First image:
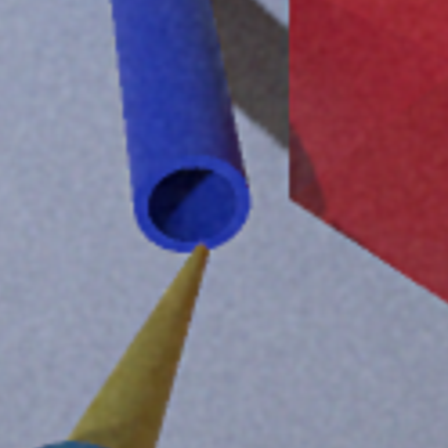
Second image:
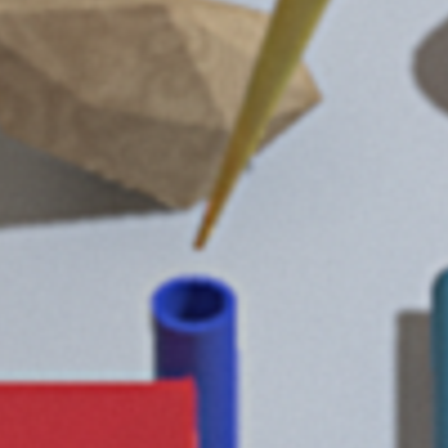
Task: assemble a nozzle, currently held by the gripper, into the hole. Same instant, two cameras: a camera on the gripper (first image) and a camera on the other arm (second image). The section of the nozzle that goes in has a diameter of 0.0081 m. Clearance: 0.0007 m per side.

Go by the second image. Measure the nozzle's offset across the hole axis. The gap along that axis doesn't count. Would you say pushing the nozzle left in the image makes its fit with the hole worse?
No
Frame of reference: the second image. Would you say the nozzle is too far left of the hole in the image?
No
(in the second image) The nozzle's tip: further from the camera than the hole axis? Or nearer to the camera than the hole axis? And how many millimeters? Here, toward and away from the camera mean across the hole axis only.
nearer, 0.9 mm
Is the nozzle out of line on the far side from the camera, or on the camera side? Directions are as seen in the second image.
On the camera side, 0.9 mm.
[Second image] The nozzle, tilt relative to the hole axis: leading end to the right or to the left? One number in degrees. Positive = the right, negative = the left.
-19
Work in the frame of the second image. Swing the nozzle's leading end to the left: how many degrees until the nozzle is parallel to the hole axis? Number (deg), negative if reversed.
-19
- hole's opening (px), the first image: x=192, y=205
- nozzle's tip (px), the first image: x=201, y=251
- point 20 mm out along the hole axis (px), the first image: x=209, y=315
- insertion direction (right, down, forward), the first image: [-0.01, -0.58, 0.81]
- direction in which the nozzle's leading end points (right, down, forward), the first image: [0.25, -0.38, 0.89]
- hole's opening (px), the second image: x=193, y=302
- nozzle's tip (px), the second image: x=198, y=247
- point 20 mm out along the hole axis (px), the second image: x=191, y=191
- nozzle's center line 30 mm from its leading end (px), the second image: x=269, y=78
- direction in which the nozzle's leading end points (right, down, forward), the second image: [-0.27, 0.78, 0.56]
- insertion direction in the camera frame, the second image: [0.07, 0.81, 0.58]
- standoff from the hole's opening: 10.6 mm
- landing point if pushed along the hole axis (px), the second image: x=199, y=306
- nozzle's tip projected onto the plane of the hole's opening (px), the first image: x=192, y=195
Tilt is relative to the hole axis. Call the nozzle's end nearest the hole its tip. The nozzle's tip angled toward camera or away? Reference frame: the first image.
away
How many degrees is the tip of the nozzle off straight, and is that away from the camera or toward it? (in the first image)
15°, away from the camera
